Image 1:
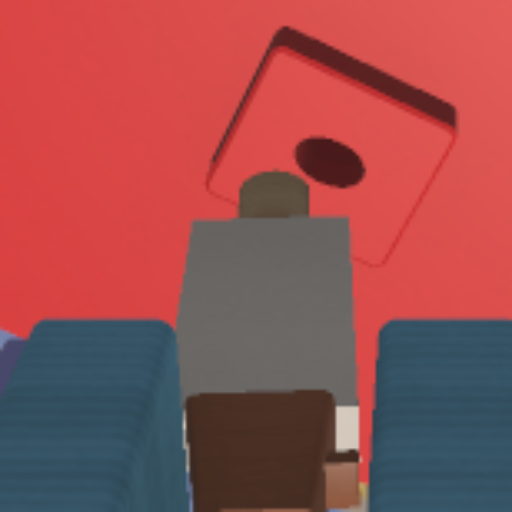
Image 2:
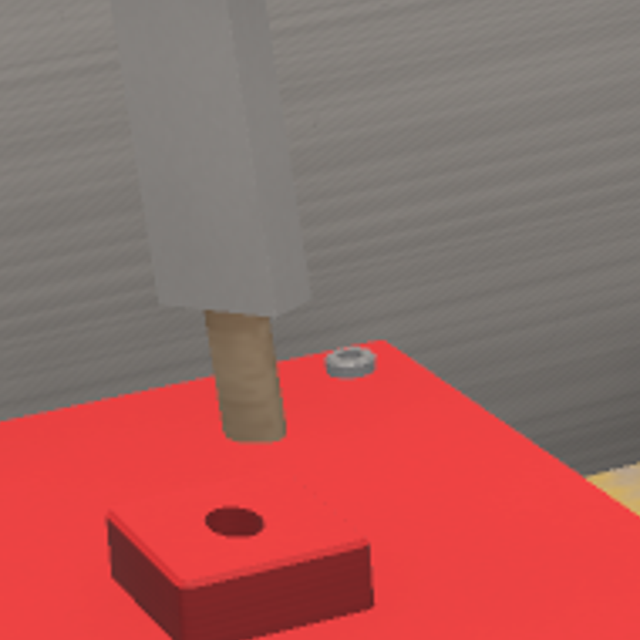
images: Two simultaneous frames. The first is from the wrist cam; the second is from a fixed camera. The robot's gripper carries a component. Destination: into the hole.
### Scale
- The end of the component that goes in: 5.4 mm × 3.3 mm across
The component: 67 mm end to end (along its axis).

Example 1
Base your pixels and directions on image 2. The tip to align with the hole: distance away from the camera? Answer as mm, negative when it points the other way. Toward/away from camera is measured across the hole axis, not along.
3

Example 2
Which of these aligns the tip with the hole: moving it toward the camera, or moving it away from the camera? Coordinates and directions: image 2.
Away

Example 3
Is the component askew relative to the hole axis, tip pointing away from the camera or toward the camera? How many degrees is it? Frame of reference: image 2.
2 degrees toward

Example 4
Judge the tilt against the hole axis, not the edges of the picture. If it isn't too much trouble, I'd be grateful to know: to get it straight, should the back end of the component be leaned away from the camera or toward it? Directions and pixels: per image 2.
Toward

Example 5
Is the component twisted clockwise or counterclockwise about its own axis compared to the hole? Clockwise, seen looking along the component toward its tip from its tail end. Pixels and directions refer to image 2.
Counterclockwise

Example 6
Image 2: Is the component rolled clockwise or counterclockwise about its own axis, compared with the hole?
Counterclockwise

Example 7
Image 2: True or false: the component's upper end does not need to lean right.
false

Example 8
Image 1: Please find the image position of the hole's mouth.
[329, 162]

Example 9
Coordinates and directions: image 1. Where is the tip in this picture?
[274, 189]

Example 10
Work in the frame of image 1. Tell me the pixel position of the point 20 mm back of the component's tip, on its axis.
[268, 306]

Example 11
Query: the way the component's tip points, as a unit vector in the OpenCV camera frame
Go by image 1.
[-0.07, -0.41, 0.91]

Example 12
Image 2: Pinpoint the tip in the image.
[255, 434]

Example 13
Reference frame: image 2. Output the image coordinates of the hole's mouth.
[234, 522]

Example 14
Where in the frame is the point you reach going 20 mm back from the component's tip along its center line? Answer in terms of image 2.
[212, 164]

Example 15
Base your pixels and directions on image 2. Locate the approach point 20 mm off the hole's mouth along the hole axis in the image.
[212, 257]

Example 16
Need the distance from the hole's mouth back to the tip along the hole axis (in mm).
8

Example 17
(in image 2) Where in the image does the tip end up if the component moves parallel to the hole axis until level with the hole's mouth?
[264, 537]

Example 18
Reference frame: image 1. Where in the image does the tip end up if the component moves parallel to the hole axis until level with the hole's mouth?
[283, 150]

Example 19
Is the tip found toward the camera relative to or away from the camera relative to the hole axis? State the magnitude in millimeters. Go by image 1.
0 mm
